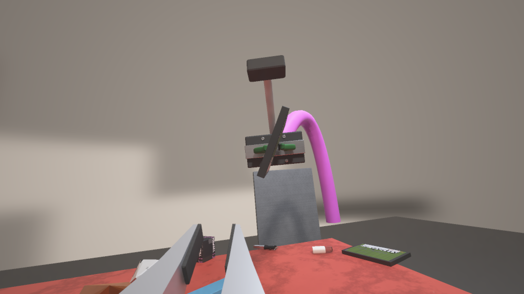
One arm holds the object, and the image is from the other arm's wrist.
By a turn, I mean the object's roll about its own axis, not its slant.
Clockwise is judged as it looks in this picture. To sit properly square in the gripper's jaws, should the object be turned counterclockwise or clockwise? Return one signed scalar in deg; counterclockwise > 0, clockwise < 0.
26
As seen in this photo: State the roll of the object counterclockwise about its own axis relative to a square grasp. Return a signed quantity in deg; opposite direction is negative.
-26
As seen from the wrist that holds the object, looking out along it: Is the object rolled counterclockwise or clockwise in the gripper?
Counterclockwise
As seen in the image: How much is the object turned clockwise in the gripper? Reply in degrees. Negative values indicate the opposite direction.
26
